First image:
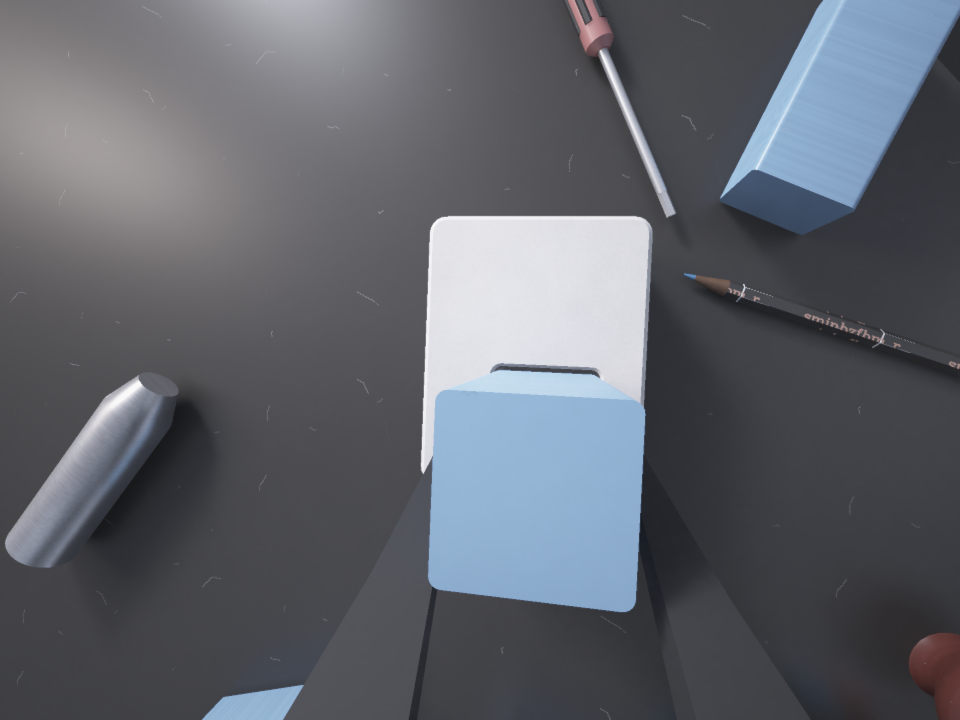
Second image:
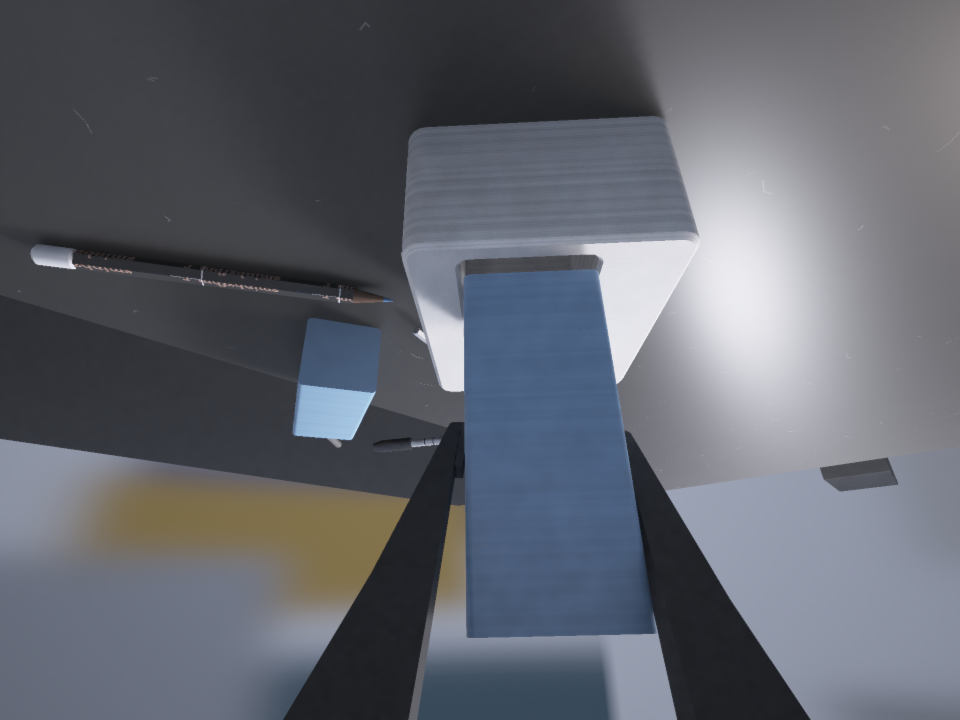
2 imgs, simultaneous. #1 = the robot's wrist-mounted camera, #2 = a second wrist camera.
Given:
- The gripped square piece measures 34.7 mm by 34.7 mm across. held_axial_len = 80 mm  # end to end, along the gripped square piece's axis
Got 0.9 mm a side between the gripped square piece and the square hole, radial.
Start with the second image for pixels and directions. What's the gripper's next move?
It's lined up and straight, so slide it straight in.
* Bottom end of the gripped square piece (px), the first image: (543, 424)
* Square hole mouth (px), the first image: (543, 421)
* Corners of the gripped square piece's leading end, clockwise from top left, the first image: (493, 369), (598, 375), (593, 480), (489, 471)
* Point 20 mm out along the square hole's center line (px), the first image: (542, 431)
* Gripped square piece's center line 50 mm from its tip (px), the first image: (538, 458)
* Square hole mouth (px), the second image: (526, 299)
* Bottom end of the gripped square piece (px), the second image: (527, 308)
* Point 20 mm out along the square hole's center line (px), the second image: (530, 361)
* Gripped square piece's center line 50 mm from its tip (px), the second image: (541, 486)
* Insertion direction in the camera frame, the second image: [-0.02, -0.90, 0.44]
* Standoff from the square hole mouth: 4 mm
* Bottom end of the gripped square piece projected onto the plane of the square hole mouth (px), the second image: (526, 298)
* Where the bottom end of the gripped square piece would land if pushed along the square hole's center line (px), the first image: (543, 422)
